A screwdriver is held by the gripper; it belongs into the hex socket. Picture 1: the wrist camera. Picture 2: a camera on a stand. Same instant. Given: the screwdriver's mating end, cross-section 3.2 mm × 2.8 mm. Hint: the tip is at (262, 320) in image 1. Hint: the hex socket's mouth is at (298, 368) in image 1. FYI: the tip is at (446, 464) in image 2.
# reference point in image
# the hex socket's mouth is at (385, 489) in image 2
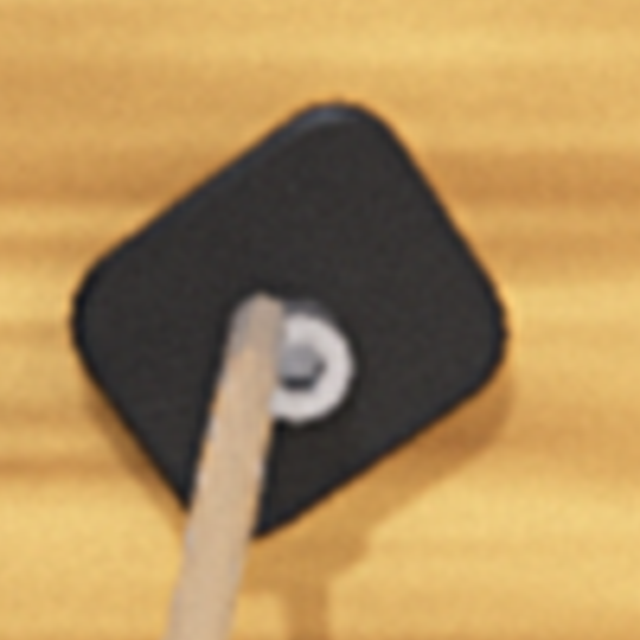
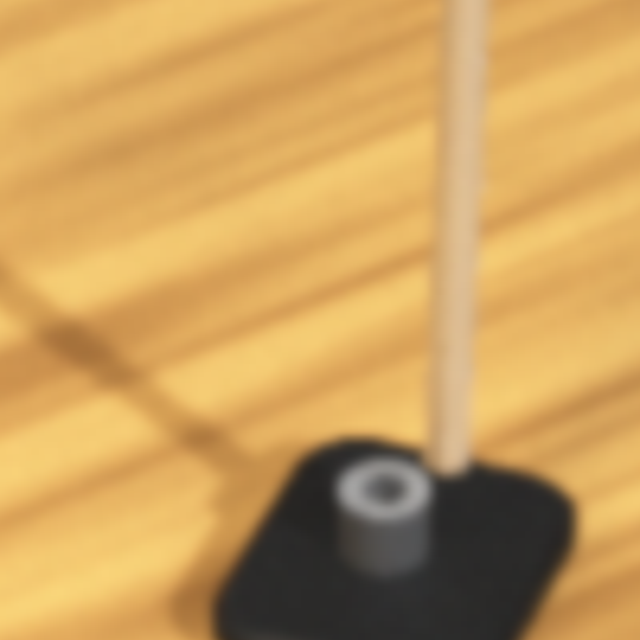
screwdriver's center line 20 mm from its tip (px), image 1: (236, 445)
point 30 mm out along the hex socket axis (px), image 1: (324, 508)
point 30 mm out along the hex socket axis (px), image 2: (388, 128)
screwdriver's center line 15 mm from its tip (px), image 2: (454, 266)
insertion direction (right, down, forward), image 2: [-0.05, 0.86, 0.51]
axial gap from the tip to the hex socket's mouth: 3.5 mm
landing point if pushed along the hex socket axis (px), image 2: (445, 505)
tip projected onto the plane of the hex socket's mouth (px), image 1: (260, 306)

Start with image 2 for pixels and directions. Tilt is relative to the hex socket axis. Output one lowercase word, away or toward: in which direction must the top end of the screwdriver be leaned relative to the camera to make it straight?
toward

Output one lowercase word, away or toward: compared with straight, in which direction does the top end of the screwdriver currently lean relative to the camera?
away

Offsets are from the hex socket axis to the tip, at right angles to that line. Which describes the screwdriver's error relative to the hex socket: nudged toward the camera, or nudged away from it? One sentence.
It's nudged toward the camera.

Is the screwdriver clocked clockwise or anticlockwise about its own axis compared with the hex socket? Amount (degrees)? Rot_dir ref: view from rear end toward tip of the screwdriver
Can't tell exactly from this view: probably between 43 degrees clockwise and 14 degrees clockwise. A closer look or another angle would help.

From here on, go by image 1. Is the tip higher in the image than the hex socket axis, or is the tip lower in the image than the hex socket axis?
higher

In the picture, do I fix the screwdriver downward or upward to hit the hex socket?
Fix it downward in the picture.
